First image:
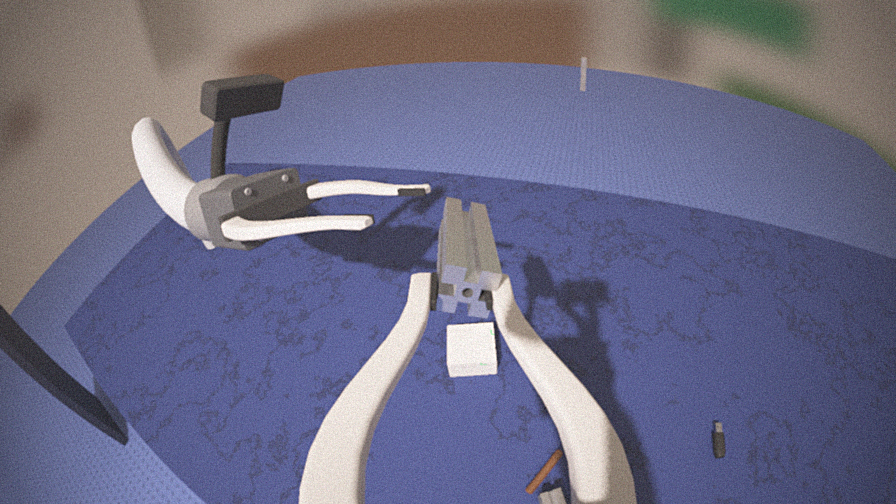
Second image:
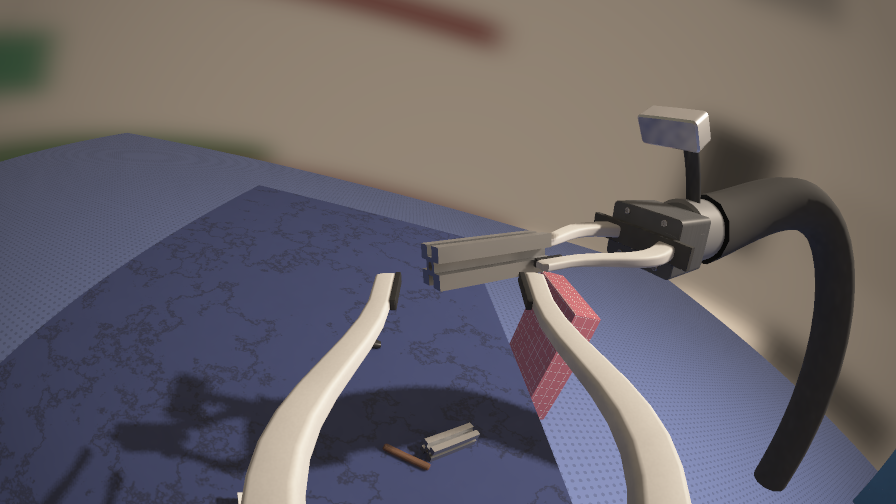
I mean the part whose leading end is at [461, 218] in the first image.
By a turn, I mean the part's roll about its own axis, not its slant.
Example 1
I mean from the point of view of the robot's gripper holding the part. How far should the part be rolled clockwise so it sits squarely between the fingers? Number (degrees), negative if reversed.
-12
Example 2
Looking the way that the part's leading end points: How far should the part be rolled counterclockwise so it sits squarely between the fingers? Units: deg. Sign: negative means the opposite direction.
12
